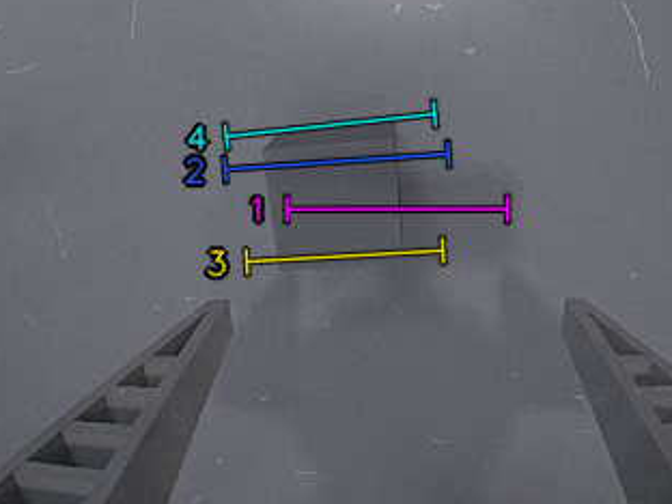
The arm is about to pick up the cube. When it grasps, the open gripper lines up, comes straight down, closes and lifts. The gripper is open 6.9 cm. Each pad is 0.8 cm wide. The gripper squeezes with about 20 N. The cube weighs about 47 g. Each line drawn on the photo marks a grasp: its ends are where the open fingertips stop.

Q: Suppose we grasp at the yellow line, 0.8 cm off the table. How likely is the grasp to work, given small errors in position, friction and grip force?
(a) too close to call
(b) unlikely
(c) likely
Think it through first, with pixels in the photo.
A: Open fingertips: (246, 261) and (442, 250)
Way in: clear.
Between the pads: nothing. They close 0.4 cm to the side of it.
Answer: b
